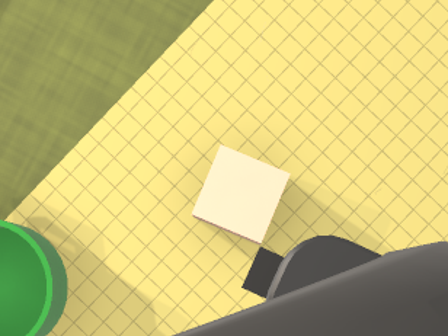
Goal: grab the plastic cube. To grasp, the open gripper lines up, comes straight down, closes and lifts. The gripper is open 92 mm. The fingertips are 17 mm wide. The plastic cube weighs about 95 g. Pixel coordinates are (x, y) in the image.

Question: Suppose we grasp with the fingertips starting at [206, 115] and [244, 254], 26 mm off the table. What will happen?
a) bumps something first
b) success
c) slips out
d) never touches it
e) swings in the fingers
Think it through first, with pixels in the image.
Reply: Way in: clear.
The fingers overlap it by 21 mm from their tips.
Width at the pads: 60 mm
Once gripped, the pads press on it about 15° from head-on.
Weight: about 95 g
Center of mass: [240, 196], 8 mm horizontally from the middle of where it's gripped
The pads can hold that.
Answer: b
